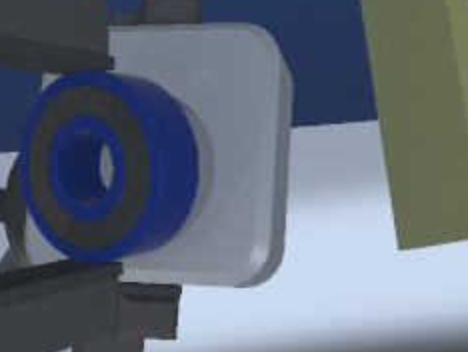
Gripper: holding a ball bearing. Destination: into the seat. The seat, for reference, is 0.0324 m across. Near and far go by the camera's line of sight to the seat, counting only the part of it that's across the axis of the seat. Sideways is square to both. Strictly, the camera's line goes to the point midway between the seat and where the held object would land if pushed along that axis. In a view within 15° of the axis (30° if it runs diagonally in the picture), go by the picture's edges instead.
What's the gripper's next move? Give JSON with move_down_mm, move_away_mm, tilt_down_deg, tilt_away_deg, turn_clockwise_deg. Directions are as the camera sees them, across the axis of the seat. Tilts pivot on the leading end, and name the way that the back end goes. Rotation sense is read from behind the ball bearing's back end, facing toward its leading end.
{"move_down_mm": 0.0, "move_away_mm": 2.3, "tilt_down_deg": -19, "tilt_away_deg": -10, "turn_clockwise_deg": 0}
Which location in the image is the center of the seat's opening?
(133, 170)
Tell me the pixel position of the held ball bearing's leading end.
(125, 166)
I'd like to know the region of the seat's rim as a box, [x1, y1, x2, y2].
[56, 90, 214, 254]
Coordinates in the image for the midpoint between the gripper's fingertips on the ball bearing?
(94, 167)
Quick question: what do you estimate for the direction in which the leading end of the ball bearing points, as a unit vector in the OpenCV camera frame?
[0.46, -0.07, 0.89]
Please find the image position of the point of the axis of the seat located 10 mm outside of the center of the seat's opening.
(110, 158)
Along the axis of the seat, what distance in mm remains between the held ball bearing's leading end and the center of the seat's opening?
8.3 mm
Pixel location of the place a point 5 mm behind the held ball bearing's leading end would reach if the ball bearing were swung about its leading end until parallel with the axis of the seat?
(112, 160)
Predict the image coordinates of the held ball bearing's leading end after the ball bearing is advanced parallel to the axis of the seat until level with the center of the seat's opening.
(143, 175)
